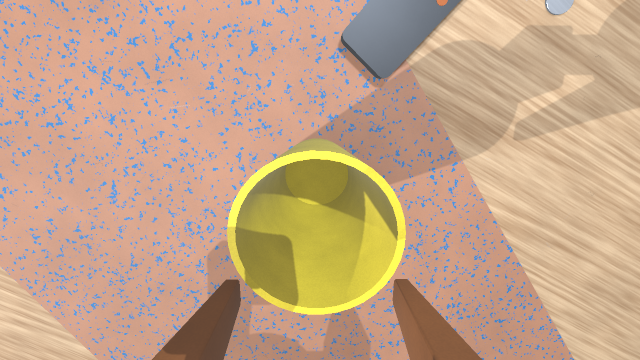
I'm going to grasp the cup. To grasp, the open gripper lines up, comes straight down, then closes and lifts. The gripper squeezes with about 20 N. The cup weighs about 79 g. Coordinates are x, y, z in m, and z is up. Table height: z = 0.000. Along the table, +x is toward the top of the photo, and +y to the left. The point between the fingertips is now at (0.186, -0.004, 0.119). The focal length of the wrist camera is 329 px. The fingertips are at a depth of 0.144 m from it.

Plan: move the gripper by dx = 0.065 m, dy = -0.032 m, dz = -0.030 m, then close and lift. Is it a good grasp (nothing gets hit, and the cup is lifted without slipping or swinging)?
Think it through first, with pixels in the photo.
Open fingertips: (312, 132) and (454, 133)
Their height above the table: 0.090 m
Way in: a finger hits the cup at (302, 152).
Answer: No

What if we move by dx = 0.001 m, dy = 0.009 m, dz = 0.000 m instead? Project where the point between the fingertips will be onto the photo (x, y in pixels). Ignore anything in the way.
(296, 288)

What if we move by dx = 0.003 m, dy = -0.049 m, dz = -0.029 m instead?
(411, 252)

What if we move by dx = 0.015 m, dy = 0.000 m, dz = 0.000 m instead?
(316, 258)

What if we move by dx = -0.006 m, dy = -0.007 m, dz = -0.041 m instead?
(329, 257)

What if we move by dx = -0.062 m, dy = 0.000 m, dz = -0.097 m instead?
(317, 286)

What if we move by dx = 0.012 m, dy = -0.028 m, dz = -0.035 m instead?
(368, 232)
